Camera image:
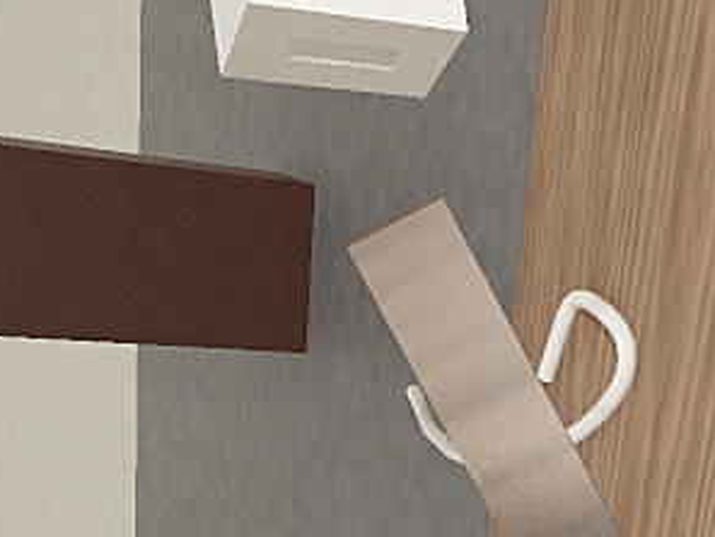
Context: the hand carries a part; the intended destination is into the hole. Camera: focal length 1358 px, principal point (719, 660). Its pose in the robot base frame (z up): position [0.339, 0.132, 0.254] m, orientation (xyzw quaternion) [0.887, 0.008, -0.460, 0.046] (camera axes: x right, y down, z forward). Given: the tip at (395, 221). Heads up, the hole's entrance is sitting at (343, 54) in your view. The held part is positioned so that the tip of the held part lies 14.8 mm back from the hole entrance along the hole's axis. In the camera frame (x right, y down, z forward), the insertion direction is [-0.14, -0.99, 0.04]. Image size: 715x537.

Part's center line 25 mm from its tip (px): (534, 480)
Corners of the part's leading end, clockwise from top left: (349, 241), (436, 196), (440, 201), (355, 246)
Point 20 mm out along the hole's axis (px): (374, 281)
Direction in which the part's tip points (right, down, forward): [-0.46, -0.87, -0.17]
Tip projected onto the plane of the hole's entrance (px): (372, 55)

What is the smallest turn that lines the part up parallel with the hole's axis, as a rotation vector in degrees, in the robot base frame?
[-22, -4, -1]

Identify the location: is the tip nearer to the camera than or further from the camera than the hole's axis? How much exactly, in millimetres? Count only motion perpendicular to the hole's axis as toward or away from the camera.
Further, 0.4 mm

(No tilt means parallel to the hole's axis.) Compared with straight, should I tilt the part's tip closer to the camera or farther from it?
Farther from the camera.

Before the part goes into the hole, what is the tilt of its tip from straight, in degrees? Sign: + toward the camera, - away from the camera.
+8°

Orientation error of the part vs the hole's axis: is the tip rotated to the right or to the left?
Left

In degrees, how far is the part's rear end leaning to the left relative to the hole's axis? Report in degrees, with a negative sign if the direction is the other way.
-21

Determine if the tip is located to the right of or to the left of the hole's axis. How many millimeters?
Right, 2.5 mm

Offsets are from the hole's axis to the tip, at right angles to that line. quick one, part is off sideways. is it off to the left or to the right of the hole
to the right

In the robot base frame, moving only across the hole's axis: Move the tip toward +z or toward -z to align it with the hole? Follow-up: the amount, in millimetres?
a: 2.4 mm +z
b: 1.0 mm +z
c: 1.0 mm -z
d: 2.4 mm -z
a

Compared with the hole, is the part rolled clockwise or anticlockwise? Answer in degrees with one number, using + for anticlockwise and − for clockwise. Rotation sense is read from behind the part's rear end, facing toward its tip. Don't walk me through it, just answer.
29

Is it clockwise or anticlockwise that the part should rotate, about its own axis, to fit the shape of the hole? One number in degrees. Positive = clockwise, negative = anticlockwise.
29
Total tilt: 23 degrees
